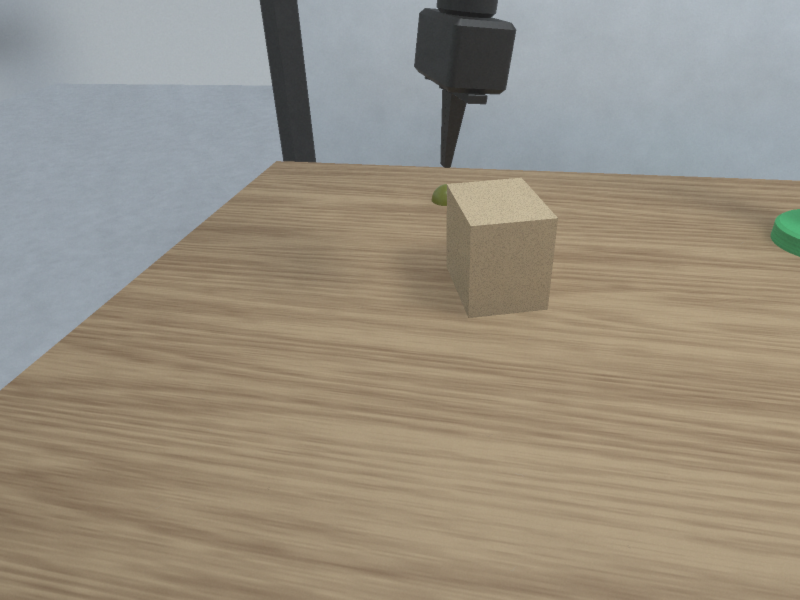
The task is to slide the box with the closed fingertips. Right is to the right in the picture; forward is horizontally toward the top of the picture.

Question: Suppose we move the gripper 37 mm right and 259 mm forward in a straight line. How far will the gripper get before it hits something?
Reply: All the way
